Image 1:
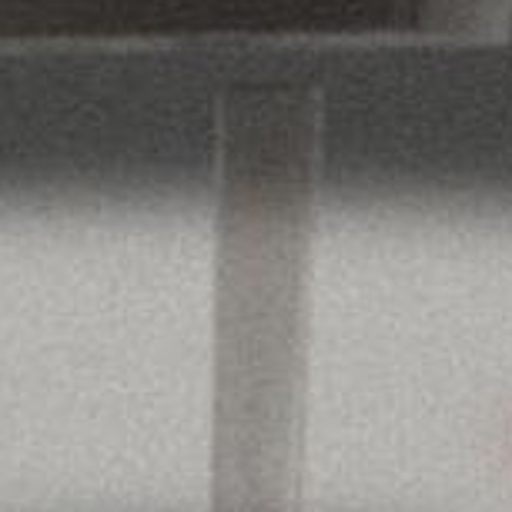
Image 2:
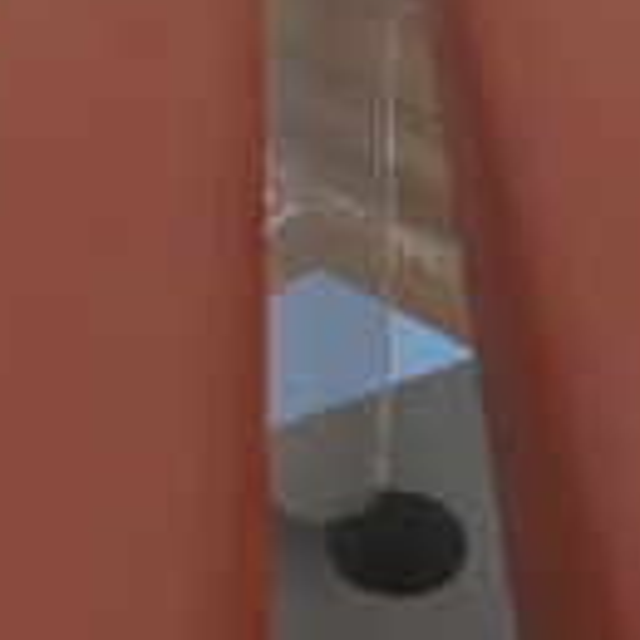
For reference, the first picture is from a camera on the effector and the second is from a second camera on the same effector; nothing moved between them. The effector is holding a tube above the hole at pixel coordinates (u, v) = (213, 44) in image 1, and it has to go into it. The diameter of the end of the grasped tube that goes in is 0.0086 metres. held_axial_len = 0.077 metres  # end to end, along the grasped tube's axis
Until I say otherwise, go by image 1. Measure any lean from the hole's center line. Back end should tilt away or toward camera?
away

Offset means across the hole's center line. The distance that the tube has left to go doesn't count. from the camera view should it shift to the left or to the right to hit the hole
to the left

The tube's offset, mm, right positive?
4.7 mm

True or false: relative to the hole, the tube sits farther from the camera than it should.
True

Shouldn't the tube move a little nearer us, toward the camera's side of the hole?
Yes

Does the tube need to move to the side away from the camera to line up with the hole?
No
